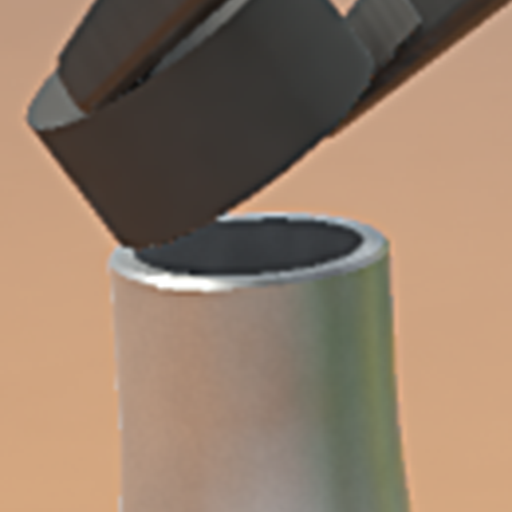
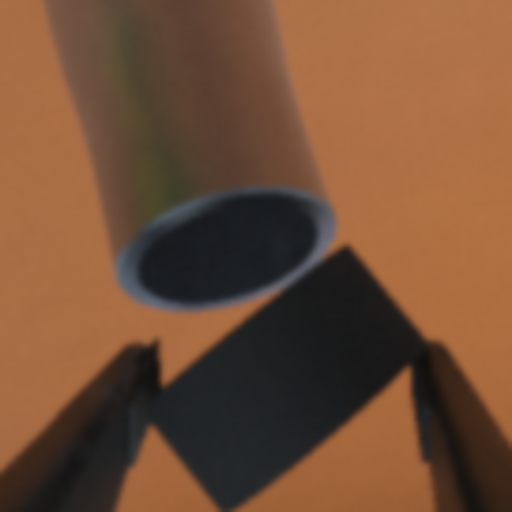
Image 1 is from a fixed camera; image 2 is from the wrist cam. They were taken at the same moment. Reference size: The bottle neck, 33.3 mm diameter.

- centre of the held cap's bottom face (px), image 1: [245, 150]
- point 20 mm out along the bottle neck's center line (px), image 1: [239, 80]
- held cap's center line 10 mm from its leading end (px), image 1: [195, 83]
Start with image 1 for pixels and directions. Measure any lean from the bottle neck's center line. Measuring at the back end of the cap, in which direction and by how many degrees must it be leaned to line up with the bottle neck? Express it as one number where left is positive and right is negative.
-31.9°
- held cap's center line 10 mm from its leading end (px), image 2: [290, 380]
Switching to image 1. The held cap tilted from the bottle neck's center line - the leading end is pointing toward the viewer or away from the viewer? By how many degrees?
5.2° away
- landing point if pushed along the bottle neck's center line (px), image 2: [227, 256]
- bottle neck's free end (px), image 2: [230, 256]
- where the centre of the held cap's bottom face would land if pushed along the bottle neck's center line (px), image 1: [250, 245]
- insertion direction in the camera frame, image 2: [-0.31, -0.79, 0.53]
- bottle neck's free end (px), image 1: [249, 246]
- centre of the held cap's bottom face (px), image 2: [246, 324]
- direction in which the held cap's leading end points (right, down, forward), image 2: [-0.63, -0.77, 0.08]
